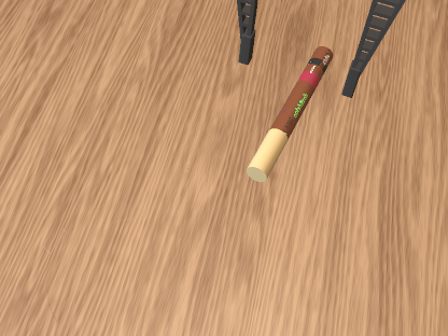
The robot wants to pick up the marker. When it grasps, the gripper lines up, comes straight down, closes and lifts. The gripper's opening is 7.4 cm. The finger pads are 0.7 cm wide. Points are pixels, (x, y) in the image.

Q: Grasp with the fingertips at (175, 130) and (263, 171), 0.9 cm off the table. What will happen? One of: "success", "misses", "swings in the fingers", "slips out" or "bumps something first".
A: bumps something first
